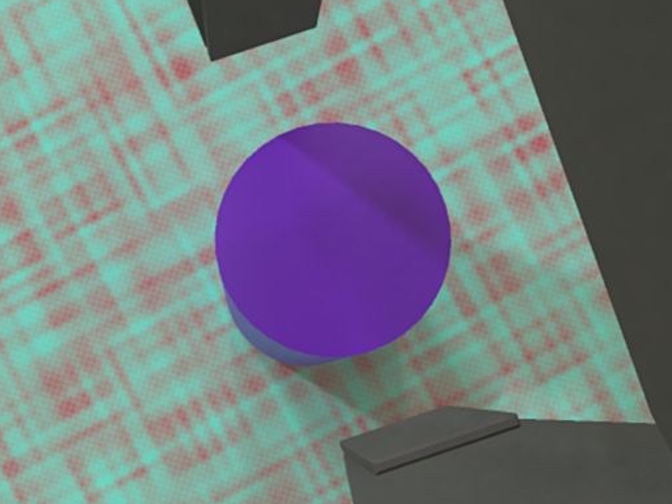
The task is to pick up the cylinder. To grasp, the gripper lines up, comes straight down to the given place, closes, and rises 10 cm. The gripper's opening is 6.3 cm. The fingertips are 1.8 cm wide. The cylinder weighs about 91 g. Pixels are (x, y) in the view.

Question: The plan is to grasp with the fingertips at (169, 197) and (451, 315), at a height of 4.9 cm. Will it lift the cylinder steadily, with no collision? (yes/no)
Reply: yes
